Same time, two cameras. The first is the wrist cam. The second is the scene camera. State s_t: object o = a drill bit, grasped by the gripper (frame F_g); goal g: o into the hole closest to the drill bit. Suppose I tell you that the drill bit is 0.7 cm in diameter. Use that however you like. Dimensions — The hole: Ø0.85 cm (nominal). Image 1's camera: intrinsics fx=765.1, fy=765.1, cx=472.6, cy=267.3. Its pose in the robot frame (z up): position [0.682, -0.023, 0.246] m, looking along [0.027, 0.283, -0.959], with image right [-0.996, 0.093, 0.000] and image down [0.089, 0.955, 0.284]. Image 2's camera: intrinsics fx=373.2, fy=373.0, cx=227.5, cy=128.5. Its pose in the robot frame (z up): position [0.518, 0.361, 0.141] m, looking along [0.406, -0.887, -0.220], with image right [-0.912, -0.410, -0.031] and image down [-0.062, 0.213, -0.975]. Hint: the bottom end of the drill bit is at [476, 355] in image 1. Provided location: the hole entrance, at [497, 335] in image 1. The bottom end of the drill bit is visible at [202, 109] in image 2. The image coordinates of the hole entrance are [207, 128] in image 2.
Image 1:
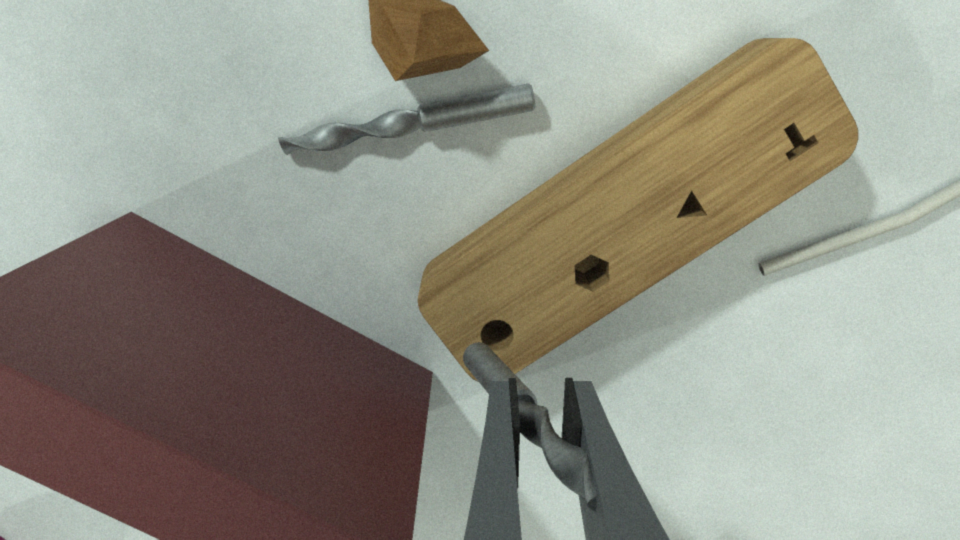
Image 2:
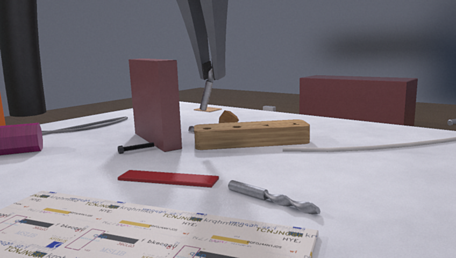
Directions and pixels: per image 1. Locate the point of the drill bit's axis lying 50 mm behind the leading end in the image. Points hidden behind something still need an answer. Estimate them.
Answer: [565, 456]

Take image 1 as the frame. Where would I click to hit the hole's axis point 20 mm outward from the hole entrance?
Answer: [499, 367]

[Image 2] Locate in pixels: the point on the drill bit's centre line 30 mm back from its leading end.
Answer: [210, 80]

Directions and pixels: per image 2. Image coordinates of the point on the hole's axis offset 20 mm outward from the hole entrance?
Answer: [206, 108]

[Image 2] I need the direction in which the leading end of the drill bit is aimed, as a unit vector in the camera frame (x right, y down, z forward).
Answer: [-0.25, 0.91, 0.34]

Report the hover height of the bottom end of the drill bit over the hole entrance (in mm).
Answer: 17.8 mm

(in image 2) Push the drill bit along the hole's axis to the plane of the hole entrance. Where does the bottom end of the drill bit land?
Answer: [203, 127]

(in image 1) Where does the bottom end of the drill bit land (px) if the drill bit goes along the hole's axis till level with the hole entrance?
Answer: [476, 328]

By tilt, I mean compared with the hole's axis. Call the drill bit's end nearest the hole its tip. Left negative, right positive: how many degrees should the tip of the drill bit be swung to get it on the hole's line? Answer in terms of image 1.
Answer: 17.9°

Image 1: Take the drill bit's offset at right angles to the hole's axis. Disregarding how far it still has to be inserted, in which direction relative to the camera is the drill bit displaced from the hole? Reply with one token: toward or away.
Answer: toward

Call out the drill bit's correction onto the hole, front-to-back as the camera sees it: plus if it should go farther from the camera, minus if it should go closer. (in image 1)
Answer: +2.3 mm

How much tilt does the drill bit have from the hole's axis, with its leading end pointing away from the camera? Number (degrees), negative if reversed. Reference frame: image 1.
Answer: 0.7
